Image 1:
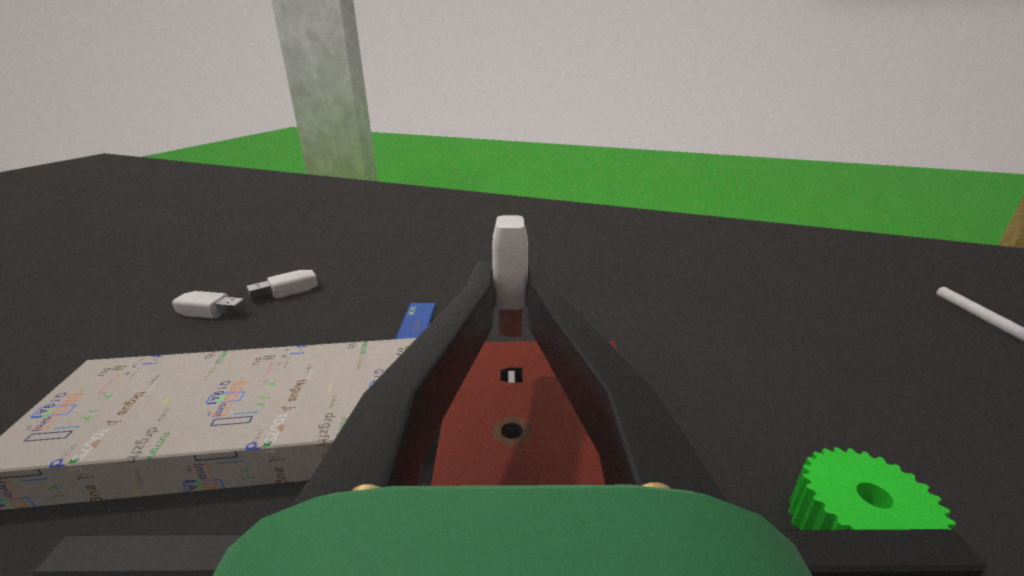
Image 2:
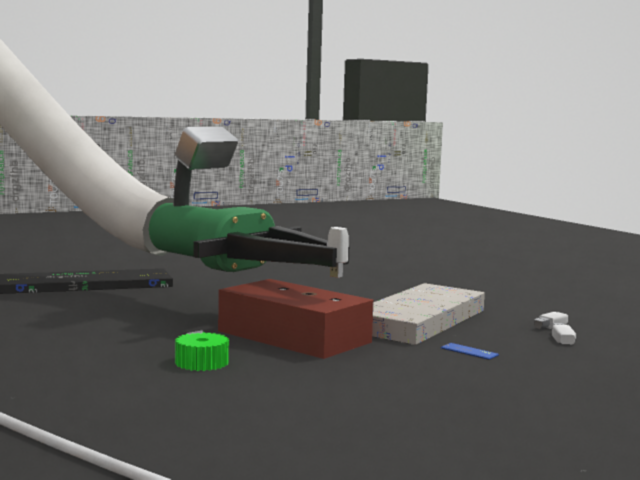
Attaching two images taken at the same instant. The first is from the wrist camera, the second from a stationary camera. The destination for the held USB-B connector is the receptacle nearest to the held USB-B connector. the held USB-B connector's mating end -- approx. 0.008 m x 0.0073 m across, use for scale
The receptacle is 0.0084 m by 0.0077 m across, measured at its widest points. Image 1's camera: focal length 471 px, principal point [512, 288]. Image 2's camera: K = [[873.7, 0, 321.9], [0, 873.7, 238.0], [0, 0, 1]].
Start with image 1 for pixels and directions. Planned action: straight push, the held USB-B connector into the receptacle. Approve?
Yes. It's lined up and straight, so push it straight in.
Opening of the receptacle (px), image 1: [511, 374]
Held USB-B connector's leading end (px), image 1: [510, 330]
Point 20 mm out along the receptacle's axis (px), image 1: [511, 325]
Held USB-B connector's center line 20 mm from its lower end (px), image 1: [510, 275]
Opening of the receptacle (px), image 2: [335, 299]
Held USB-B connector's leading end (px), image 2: [336, 276]
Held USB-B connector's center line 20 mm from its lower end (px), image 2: [337, 250]
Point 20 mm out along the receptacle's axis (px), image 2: [336, 274]
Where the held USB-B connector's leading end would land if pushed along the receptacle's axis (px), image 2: [336, 299]
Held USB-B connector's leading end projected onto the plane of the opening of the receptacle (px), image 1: [510, 374]
